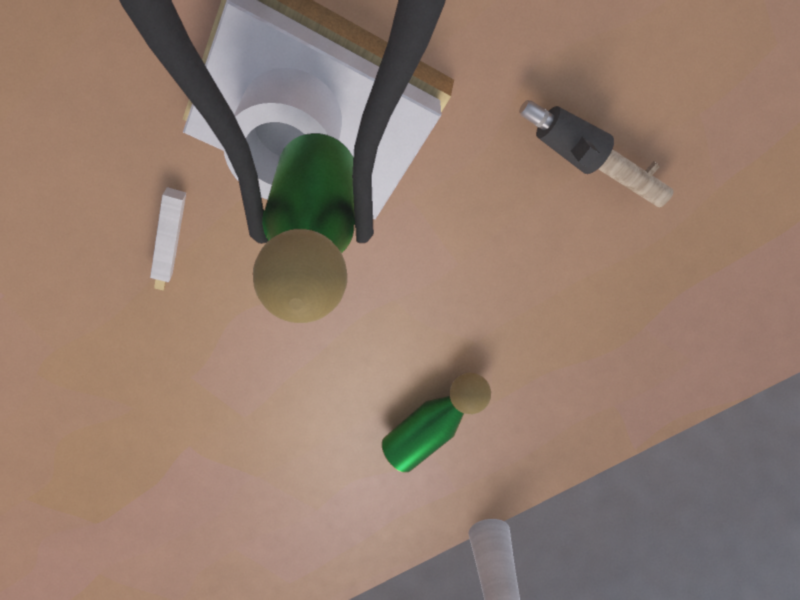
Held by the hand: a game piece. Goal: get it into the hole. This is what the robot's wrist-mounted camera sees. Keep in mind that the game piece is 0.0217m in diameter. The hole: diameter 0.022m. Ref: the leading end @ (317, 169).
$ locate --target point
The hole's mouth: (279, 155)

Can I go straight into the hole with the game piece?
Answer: Not yet. Tilt the game piece's back end 7° away from the camera, pivoting on its leading end. Shift the game piece 11.4 mm left and 8.4 mm away from the camera. Then guide it straight in.
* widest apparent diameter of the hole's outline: 75 px
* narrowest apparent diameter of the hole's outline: 62 px
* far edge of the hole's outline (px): (272, 185)
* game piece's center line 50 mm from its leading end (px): (302, 267)
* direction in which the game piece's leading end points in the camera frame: [-0.04, -0.59, 0.81]
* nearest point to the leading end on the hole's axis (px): (271, 182)
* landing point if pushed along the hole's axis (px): (323, 143)
